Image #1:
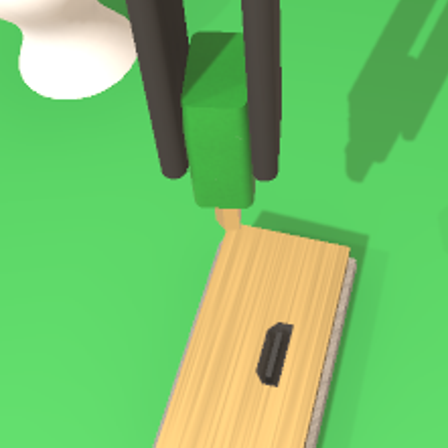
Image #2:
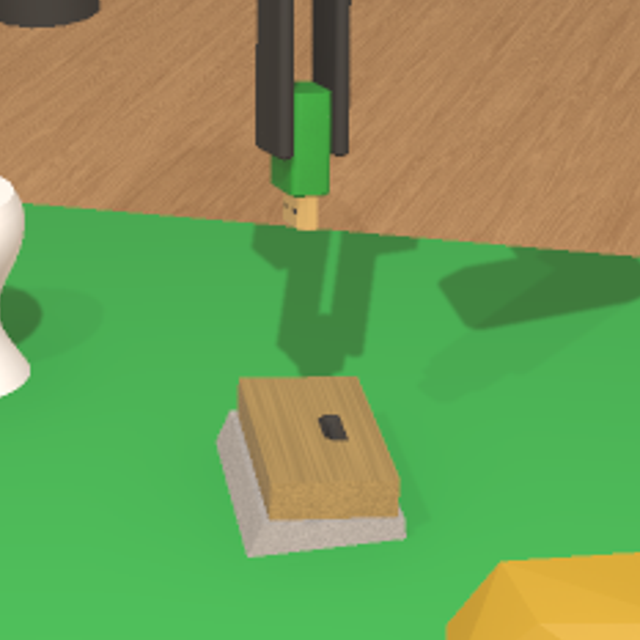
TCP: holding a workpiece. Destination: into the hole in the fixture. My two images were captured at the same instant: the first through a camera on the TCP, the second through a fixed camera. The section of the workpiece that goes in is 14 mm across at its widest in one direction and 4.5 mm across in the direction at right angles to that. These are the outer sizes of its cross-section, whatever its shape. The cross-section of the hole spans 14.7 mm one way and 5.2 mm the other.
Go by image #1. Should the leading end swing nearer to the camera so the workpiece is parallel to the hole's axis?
no
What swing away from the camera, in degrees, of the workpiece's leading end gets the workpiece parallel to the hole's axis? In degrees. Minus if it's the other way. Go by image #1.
+6.7
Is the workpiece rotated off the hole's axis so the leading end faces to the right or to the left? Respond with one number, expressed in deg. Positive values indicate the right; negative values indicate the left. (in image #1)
-2.7
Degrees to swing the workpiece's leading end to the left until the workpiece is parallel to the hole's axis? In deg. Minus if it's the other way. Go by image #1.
-2.7
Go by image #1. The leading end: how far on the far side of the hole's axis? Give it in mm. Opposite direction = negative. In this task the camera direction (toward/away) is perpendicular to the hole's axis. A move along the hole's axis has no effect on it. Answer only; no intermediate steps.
+15.0
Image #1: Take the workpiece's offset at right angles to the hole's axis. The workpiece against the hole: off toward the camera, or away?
away
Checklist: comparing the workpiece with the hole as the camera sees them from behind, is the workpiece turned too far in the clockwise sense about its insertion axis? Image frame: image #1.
No
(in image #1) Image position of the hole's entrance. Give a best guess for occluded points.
(273, 353)
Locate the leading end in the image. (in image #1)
(230, 199)
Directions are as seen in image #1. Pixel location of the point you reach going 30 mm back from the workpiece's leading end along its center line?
(220, 90)
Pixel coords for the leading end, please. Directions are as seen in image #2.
(298, 224)
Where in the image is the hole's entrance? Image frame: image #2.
(332, 427)
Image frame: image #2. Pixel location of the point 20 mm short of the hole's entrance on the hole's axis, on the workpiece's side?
(336, 356)
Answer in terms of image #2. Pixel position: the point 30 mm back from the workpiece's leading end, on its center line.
(301, 106)
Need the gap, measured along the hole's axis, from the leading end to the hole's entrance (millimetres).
51.1 mm
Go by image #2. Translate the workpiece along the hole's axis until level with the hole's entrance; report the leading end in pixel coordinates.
(288, 408)
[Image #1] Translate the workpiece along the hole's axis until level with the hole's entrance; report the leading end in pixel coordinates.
(248, 297)
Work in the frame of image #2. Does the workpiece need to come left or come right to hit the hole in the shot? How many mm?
Right, 11.6 mm
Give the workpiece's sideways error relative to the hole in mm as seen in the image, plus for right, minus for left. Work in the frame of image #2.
-11.6 mm
